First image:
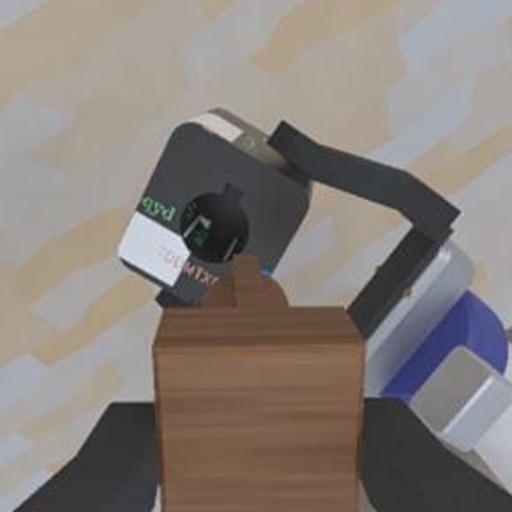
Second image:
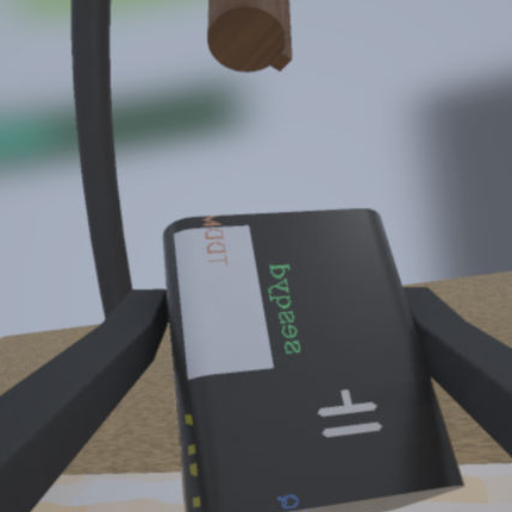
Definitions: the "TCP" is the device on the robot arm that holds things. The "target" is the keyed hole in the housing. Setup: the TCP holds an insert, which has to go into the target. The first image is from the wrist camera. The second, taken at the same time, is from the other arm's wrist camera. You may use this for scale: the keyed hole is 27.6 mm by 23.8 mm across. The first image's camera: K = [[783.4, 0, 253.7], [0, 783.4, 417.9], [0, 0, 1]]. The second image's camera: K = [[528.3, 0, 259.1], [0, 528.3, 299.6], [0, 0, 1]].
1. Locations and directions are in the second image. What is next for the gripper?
Swing the insert's rear end 8° left and 3° away from the camera, pivoting on its leading end. Roll it 29° clockwise, as seen from its rear end. Move the insert 7 mm left and 18 mm away from the camera. Then slide it straight in.
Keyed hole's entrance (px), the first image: (214, 228)
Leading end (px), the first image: (245, 313)
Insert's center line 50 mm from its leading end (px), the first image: (251, 372)
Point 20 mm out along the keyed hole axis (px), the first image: (205, 242)
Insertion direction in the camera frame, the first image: [0.10, -0.43, 0.90]
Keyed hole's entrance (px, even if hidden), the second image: (267, 265)
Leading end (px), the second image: (246, 41)
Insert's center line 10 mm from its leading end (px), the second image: (246, 17)
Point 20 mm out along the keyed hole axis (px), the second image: (256, 207)
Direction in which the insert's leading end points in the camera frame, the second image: [0.01, 0.92, -0.39]
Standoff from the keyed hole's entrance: 67 mm
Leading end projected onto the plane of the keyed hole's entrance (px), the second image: (285, 224)
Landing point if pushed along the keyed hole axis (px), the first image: (266, 253)
